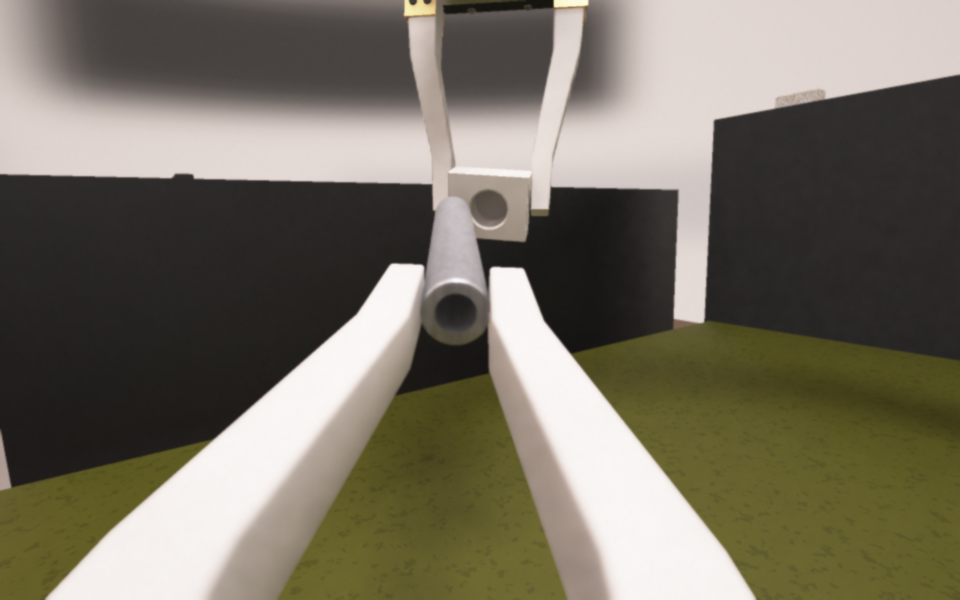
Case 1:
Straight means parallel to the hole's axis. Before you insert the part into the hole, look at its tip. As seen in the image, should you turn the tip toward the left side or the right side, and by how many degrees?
The right side, 12 degrees

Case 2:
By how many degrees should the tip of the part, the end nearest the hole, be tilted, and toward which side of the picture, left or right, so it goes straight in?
12° to the right

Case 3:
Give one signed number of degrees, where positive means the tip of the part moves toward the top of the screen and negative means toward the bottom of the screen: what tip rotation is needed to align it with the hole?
3

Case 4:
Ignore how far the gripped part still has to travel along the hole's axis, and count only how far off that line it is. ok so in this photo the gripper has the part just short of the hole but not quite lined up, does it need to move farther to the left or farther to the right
farther to the right
